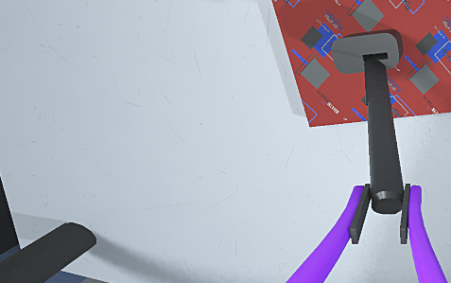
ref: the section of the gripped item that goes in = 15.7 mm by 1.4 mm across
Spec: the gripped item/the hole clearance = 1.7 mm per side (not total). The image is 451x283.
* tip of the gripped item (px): [374, 60]
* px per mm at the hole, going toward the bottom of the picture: 1.4
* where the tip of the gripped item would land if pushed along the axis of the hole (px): [374, 60]
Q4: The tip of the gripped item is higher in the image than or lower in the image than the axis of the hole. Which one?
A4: lower
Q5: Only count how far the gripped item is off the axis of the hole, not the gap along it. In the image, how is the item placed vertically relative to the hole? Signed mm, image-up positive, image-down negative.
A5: -2.3 mm
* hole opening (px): [375, 56]
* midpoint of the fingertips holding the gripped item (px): [388, 190]
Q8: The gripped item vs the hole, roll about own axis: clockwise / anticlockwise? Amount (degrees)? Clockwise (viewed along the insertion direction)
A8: clockwise, 20°
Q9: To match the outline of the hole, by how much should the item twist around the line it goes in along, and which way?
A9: Anticlockwise, 20°.
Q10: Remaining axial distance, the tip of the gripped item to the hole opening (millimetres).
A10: Unclear from nearly end-on: roughly 0 to 9 mm. A side view would help.
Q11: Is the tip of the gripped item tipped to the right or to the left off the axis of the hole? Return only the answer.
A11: left
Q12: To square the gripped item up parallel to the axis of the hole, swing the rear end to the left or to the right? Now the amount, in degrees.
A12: left, 9°
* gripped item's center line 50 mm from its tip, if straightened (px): [362, 72]
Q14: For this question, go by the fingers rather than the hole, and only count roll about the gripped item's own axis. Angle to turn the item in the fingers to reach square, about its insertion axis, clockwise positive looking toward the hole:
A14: -15°
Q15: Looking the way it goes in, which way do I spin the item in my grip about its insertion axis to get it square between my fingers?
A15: Counterclockwise
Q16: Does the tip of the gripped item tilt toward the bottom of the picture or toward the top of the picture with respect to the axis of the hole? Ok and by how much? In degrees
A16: up, 15°
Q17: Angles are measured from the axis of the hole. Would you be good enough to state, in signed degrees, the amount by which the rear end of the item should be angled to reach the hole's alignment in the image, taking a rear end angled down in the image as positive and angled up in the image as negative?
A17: -15°
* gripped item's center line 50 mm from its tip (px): [377, 92]
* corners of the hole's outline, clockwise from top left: [362, 54], [387, 52], [388, 58], [363, 61]
